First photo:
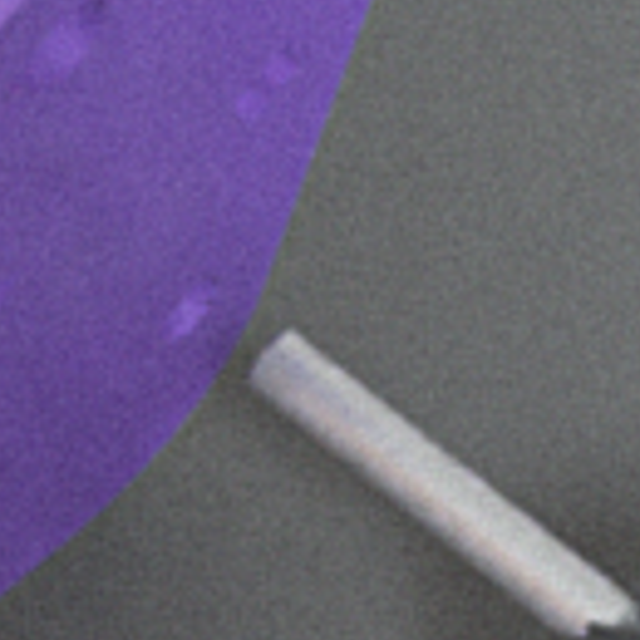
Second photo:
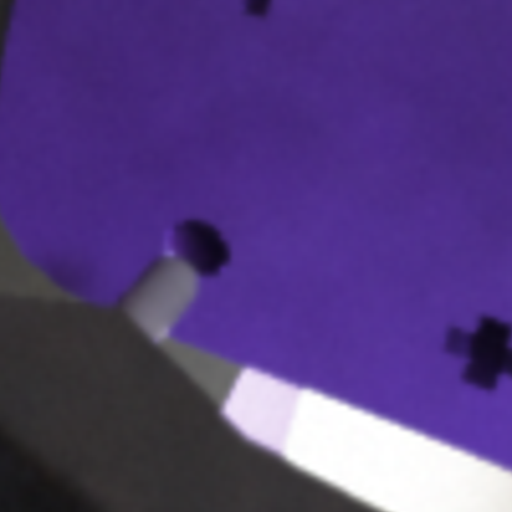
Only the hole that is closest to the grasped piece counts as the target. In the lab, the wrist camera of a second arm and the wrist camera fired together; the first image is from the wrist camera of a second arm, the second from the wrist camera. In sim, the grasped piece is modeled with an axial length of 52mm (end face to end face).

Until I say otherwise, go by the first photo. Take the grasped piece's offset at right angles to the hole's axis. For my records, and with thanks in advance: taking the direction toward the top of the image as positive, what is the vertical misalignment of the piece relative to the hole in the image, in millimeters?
+1 mm
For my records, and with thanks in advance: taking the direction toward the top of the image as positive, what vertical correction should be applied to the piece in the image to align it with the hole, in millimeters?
-1 mm
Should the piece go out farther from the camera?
No
